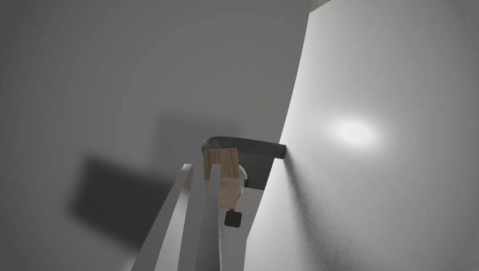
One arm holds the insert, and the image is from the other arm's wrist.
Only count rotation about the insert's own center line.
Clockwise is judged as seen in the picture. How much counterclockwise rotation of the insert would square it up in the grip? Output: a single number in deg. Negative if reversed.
-16
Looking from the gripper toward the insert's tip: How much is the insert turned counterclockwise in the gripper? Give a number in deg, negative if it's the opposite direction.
-16
